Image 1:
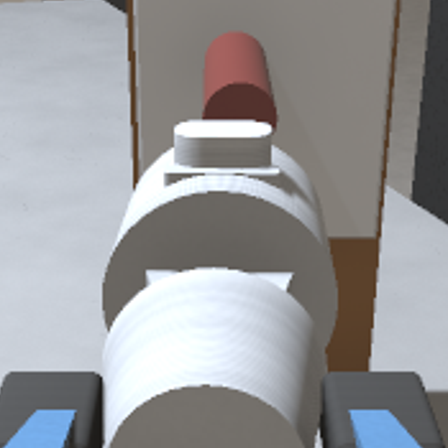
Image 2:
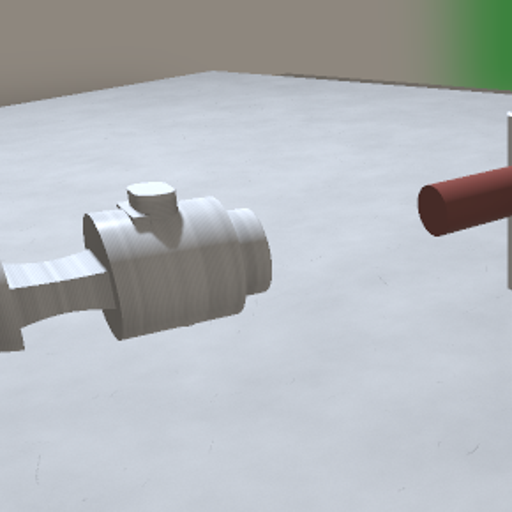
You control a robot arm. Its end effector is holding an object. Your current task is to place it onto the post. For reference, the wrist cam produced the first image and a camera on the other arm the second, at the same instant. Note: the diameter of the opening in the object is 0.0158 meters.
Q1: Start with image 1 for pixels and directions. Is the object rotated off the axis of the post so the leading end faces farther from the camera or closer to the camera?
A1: farther

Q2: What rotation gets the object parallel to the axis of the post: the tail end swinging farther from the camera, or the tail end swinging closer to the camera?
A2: farther

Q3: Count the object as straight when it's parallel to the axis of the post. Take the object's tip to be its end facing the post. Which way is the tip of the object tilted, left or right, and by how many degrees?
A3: Right, 2 degrees

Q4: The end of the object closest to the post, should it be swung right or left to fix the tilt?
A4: It should be swung left.

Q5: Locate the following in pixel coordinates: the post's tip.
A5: (240, 119)

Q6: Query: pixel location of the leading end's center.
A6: (226, 214)

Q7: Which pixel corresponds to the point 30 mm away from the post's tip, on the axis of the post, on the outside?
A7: (243, 166)

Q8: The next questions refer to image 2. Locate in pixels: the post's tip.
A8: (432, 211)

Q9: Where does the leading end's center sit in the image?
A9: (255, 250)

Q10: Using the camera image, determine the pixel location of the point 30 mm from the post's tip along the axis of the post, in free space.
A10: (344, 233)

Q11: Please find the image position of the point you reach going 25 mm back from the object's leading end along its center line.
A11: (156, 268)

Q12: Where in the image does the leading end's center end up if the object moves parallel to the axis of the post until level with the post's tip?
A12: (425, 207)

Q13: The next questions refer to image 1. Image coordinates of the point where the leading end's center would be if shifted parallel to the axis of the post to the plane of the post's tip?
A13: (223, 118)

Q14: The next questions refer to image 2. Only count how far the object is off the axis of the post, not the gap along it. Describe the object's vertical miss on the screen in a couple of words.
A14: Too far up
